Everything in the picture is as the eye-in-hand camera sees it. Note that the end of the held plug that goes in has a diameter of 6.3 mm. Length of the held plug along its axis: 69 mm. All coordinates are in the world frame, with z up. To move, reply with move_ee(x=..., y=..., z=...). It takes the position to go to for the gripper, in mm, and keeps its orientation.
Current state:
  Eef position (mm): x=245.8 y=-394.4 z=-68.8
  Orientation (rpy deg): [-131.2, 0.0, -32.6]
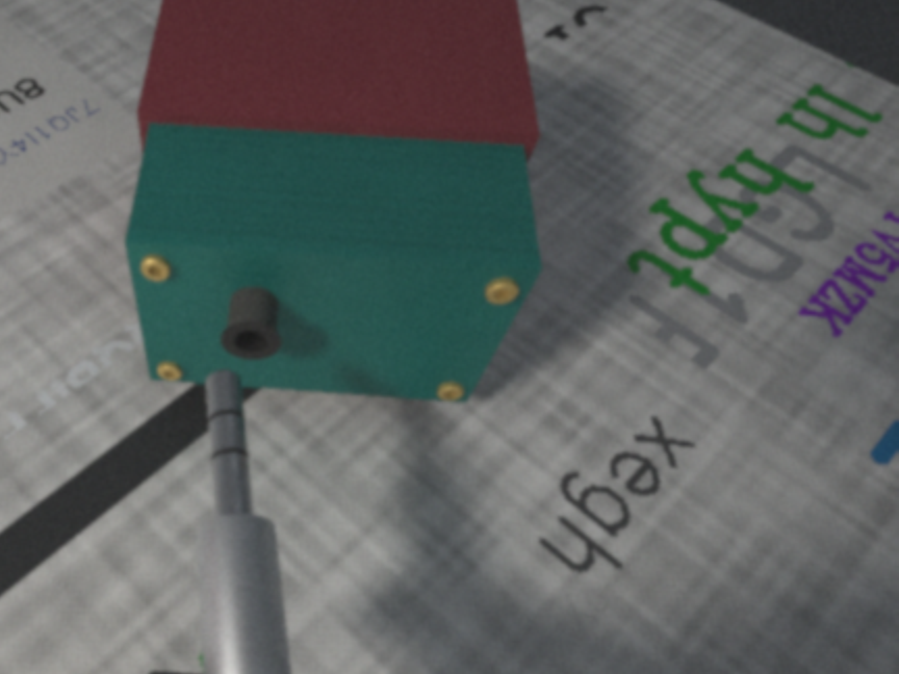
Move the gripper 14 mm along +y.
move_ee(x=245.8, y=-380.4, z=-68.8)
